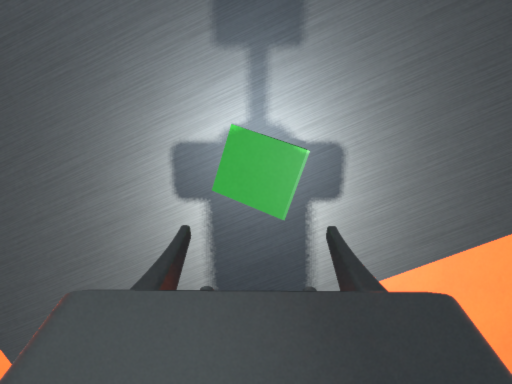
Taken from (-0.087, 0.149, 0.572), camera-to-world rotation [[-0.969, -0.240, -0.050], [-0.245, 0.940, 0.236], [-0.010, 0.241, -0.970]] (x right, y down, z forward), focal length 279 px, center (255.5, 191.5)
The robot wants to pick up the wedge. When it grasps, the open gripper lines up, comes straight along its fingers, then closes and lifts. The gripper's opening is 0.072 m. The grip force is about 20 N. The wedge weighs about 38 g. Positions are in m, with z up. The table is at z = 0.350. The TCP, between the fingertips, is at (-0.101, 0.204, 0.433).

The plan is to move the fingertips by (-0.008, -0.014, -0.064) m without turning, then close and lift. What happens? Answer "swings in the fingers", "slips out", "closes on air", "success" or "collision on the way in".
slips out

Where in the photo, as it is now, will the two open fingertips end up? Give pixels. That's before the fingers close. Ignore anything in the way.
(224, 183) and (321, 183)

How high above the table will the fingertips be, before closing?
0.019 m
